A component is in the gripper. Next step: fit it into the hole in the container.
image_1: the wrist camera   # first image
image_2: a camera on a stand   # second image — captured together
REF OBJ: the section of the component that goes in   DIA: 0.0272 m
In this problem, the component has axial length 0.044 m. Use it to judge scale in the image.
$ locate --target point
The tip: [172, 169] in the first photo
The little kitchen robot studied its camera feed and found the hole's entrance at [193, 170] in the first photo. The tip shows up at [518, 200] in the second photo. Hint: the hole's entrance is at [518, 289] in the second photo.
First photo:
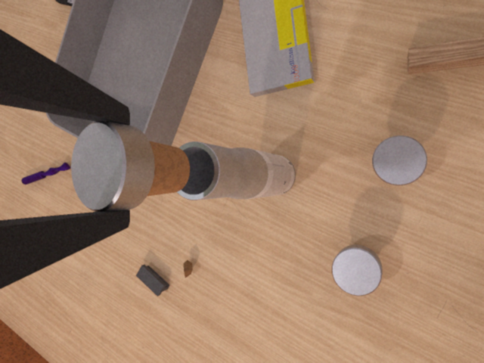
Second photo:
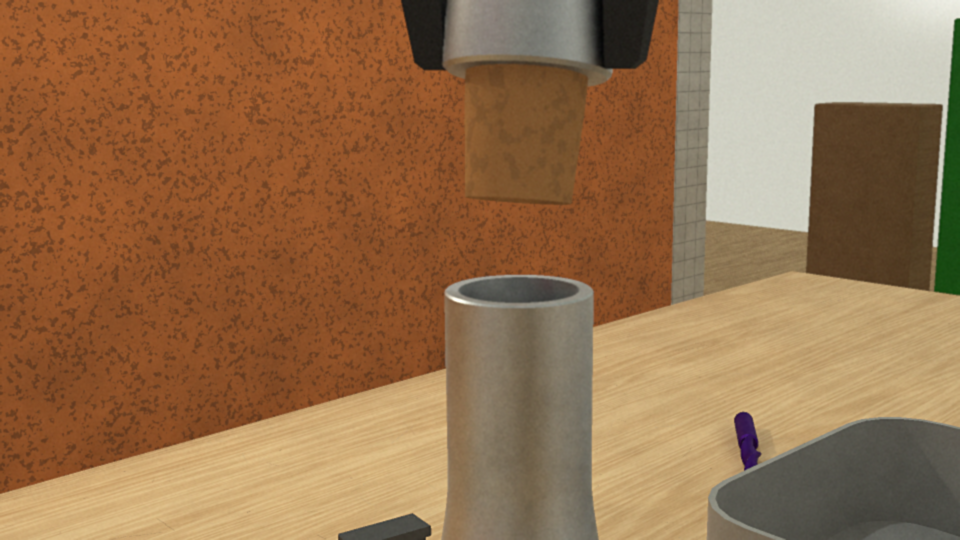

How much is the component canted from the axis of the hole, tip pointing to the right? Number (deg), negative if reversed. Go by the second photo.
-4
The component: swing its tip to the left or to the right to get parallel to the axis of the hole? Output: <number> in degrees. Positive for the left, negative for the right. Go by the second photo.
-4
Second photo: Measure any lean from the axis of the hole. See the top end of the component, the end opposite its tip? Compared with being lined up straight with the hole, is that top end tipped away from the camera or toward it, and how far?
Away from the camera, 10 degrees.
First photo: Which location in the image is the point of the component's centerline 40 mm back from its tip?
[104, 166]
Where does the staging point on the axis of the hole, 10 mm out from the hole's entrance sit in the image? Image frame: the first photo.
[183, 170]
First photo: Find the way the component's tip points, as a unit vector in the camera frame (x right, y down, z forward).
[0.56, 0.00, 0.83]
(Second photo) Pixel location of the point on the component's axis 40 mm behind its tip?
[530, 22]
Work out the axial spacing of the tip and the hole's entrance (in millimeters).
20.5 mm
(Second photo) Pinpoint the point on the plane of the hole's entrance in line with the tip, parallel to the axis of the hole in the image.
[518, 289]
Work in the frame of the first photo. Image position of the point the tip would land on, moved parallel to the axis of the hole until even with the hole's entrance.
[193, 170]
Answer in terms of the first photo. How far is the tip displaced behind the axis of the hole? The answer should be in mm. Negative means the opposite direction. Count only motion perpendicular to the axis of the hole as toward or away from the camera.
-0.1
